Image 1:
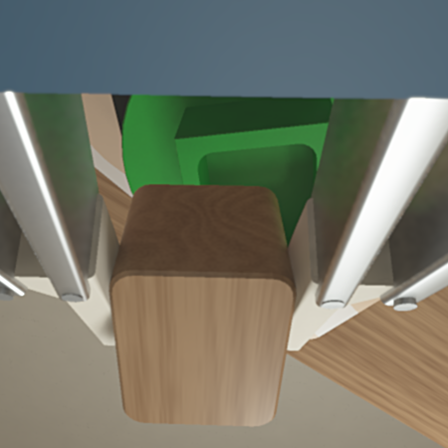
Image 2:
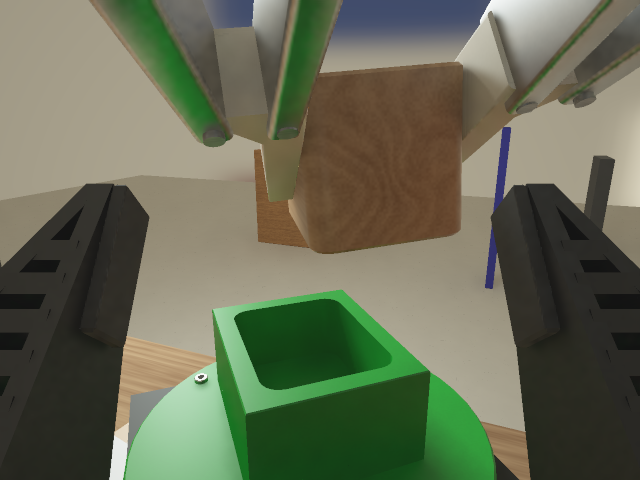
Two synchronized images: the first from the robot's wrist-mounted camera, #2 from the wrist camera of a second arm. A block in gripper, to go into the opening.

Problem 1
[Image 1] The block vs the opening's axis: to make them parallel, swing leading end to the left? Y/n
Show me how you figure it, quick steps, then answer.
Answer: Leading end at (203, 260)
30 mm back along its center line: (201, 320)
If it were straight, that would be at (192, 320)
The difference has a component of 9.1 px to the right
At about 3.45 px/mm, that's 9.1 / 3.45 = 2.6 mm
Its rear end leans asin(2.6 / 30) = 5° that way, so its leading end points to the left
=> no
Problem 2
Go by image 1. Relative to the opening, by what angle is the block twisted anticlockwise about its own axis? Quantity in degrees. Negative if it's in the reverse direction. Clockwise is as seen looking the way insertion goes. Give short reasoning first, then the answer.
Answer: Across its leading end, its midline runs from (139, 259) to (267, 262)
Matched to the opening, that would run from (140, 267) to (267, 253)
So it's rolled about 9° clockwise
=> -9
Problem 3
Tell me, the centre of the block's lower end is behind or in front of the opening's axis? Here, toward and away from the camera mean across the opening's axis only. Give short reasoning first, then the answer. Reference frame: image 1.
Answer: Image 1: leading end at (203, 260), opening at (260, 214)
Image 2: leading end at (364, 220), opening at (306, 335)
Let g be the gap along the axis, d the offset away from image 1's camera, and s the offset to the right in image 1
s ≈ -19.3 mm
In image 1 it looks 15.5 mm out along the axis: 0.5 g + 0.86 d + 0.08 s = 15.5
In image 2 it looks 37.2 mm out along the axis: 0.88 g + 0.48 d - 0.06 s = 37.2
Solving: g = 44.1 mm, d = -5.8 mm
=> in front
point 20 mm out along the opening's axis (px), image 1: (259, 241)
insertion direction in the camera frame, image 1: [0.12, -0.62, 0.78]
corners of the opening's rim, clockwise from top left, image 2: (231, 313), (334, 296), (400, 363), (264, 394)
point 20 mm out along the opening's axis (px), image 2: (305, 285)
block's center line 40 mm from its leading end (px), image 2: (356, 95)
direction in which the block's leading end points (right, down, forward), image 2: [0.09, 0.95, 0.31]
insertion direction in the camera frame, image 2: [0.00, 0.96, 0.28]
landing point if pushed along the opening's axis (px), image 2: (361, 339)
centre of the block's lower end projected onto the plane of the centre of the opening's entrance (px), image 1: (214, 197)
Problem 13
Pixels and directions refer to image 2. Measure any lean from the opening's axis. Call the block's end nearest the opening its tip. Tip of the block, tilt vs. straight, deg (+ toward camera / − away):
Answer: -2°
